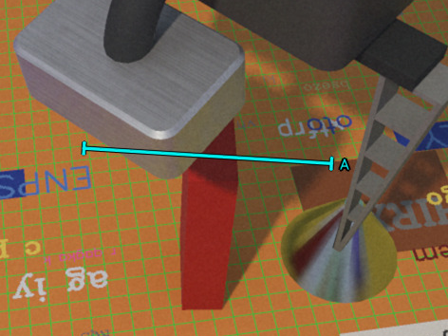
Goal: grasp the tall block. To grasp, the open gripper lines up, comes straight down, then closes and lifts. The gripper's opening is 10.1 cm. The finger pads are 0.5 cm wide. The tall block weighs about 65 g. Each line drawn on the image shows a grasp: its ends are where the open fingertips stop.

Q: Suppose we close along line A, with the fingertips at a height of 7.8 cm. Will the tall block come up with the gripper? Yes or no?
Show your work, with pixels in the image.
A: Open fingertips: (83, 148) and (331, 163)
Way in: clear.
The fingers overlap it by 2.0 cm from their tips.
Width at the pads: 1.8 cm
Once gripped, the pads press on it about 5° from head-on.
Weight: about 65 g
Center of mass: (205, 213), 0.9 cm horizontally from the middle of where it's gripped
The pads can hold that.
Answer: Yes
